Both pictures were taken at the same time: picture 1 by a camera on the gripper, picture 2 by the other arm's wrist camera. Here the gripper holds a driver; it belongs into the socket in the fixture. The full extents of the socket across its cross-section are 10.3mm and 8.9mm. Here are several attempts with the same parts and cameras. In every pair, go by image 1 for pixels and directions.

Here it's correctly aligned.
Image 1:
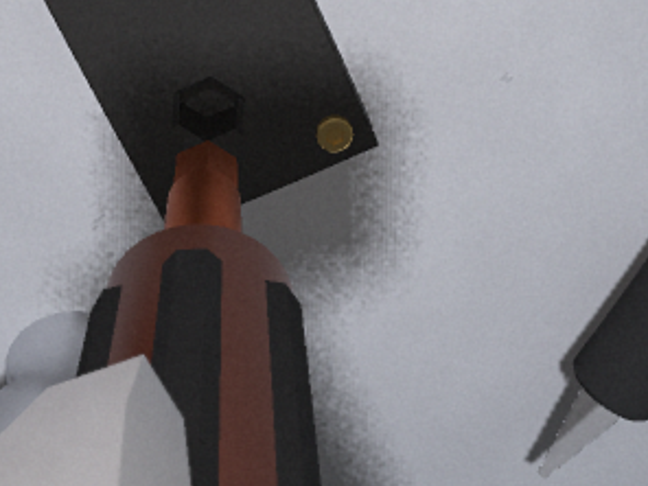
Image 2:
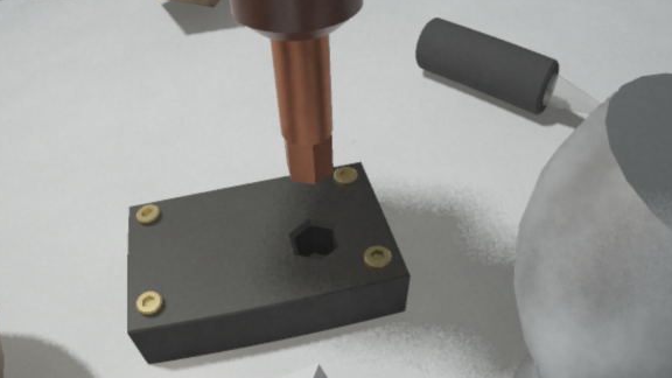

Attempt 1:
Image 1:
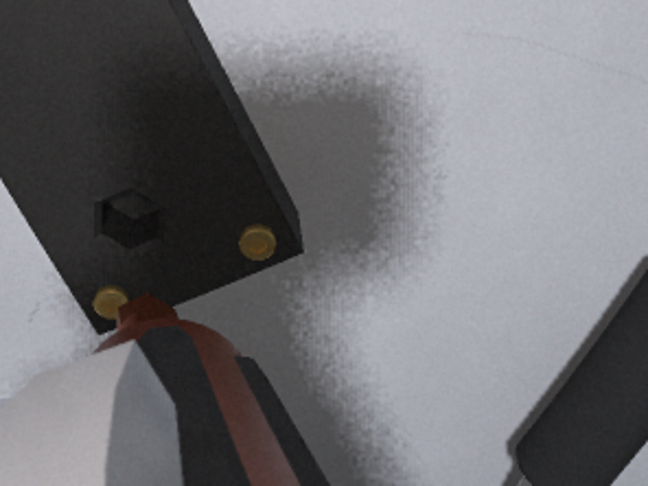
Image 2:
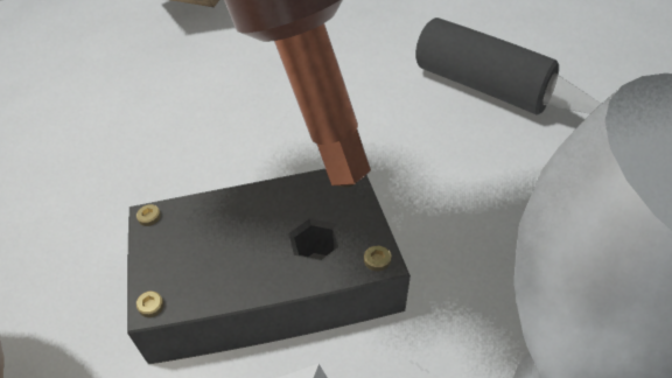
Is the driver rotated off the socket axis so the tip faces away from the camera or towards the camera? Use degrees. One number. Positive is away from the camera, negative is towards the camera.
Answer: +19

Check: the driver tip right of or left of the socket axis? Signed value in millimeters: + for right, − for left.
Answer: +4.6
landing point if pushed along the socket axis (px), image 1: (153, 263)
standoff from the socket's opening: 17.2 mm

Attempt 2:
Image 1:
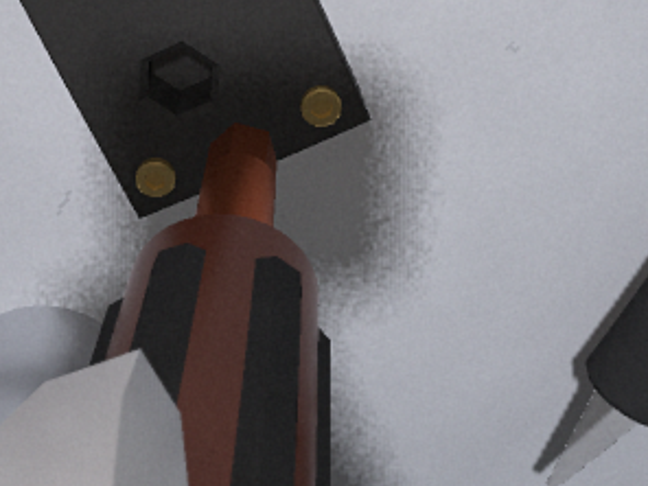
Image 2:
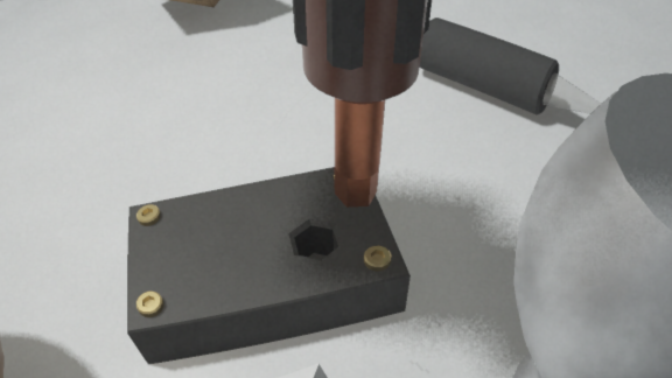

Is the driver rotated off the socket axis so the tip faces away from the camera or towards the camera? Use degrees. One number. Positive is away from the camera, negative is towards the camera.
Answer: -3

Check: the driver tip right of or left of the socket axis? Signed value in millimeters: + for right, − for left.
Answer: +9.1
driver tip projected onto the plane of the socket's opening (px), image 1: (243, 133)
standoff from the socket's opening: 6.4 mm

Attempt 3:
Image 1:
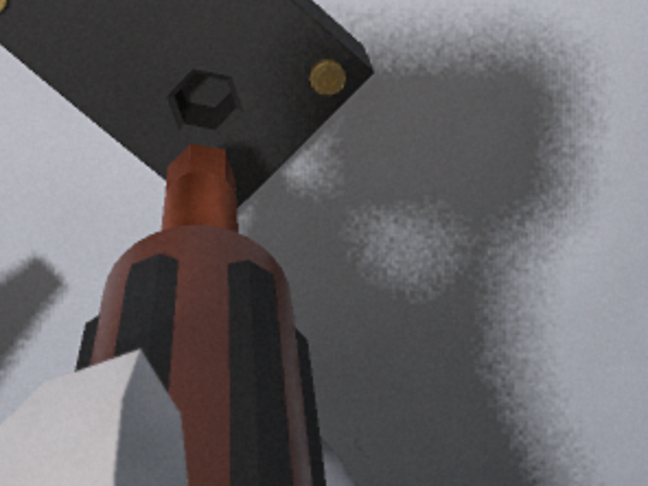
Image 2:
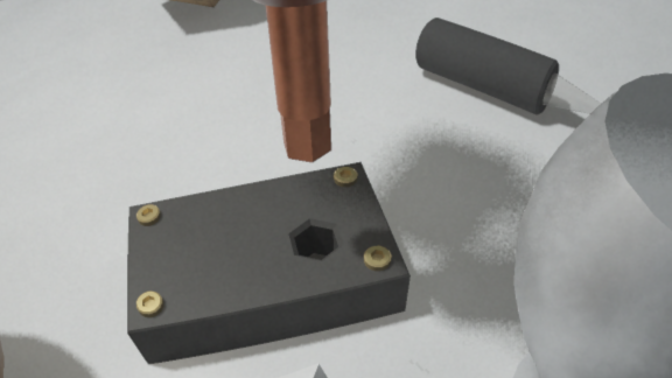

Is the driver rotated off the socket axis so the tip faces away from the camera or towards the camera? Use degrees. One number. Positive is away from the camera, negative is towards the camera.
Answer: 0

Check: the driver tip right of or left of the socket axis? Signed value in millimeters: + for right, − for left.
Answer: -0.1
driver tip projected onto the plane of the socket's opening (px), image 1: (204, 103)
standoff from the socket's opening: 25.8 mm

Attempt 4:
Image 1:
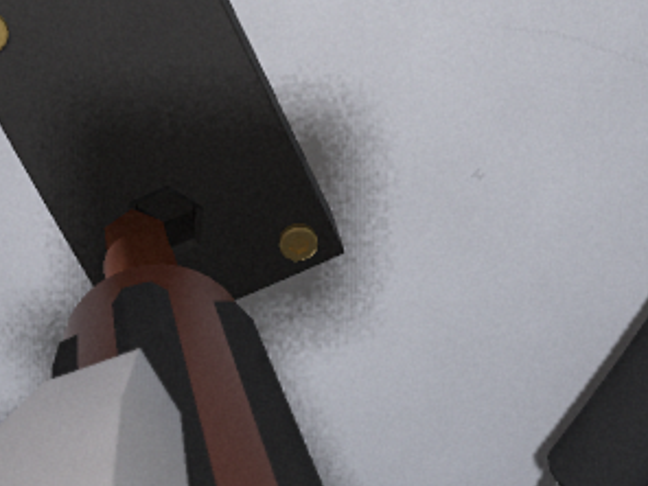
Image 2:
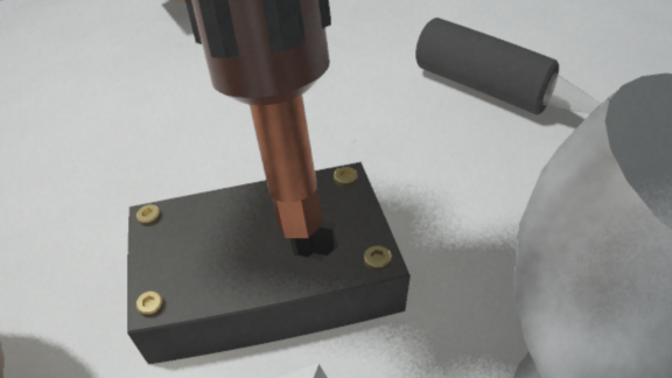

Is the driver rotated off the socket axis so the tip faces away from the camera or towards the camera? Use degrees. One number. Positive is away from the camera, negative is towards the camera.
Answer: +7

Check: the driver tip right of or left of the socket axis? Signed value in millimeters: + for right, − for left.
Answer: -4.1
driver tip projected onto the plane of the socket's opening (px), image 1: (137, 213)
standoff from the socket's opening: 8.4 mm
